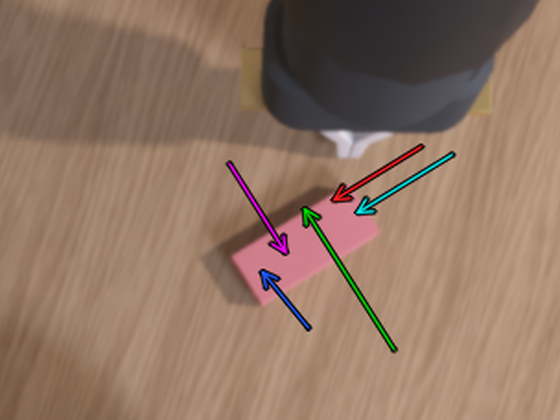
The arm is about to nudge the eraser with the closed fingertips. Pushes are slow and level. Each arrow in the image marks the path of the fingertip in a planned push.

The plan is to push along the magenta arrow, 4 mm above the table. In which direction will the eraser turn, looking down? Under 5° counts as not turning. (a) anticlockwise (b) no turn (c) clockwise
a
